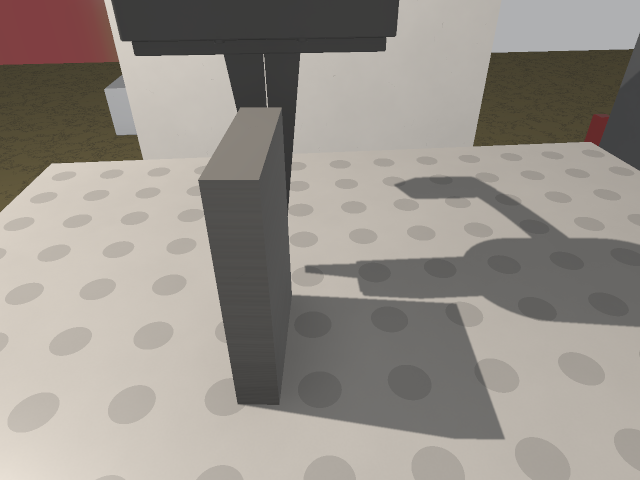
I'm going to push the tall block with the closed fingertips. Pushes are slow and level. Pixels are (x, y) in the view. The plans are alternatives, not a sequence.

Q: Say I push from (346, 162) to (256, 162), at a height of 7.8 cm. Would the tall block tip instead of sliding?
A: Yes

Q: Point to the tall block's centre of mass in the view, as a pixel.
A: (259, 255)

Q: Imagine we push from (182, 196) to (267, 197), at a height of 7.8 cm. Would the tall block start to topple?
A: Yes.
